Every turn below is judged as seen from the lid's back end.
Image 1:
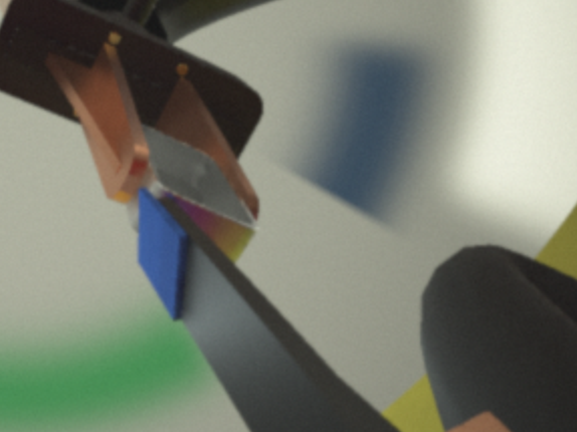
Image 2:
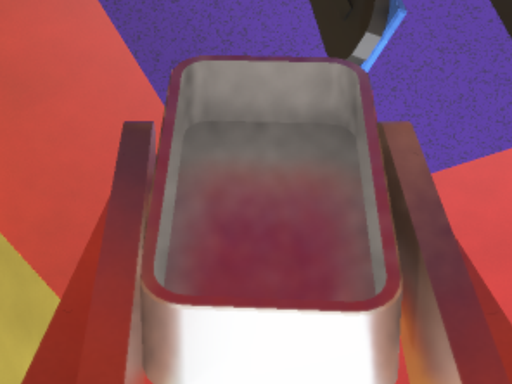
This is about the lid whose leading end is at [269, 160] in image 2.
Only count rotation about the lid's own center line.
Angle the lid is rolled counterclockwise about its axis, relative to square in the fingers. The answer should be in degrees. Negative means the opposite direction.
3
